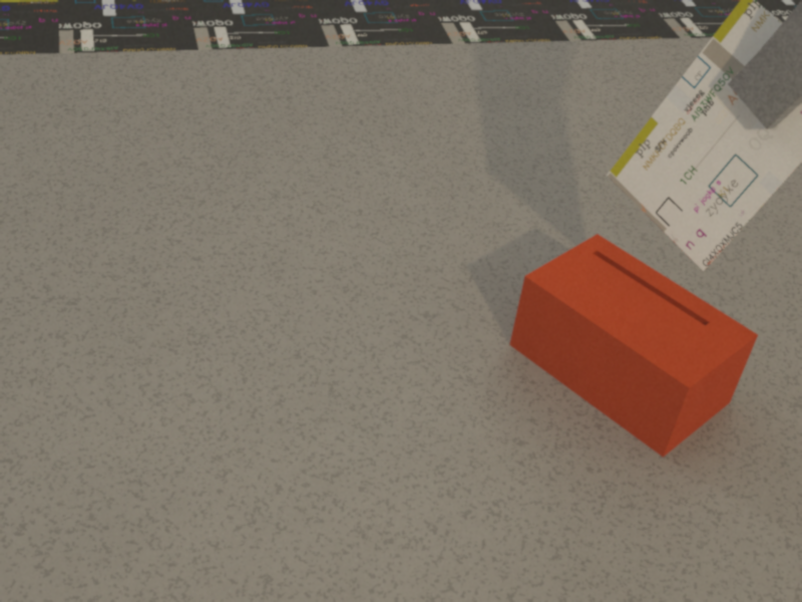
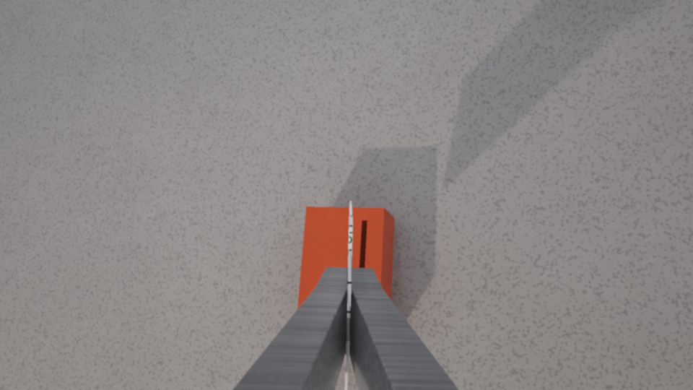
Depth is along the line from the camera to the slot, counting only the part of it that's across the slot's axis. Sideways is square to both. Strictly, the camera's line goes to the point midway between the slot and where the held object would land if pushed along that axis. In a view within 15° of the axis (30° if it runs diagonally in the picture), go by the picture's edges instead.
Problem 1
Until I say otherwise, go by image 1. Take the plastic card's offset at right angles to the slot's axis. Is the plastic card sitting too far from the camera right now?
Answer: Yes
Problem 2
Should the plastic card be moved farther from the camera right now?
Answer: No
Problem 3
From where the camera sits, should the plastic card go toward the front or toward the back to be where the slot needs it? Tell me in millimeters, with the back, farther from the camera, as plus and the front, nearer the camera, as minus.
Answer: -2.8 mm
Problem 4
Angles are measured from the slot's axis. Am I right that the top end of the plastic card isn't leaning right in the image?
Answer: No
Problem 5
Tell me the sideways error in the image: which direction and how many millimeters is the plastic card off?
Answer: Left, 5.7 mm
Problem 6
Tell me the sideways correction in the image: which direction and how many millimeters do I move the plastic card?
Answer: Right, 5.7 mm
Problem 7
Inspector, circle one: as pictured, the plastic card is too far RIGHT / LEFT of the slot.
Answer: Left
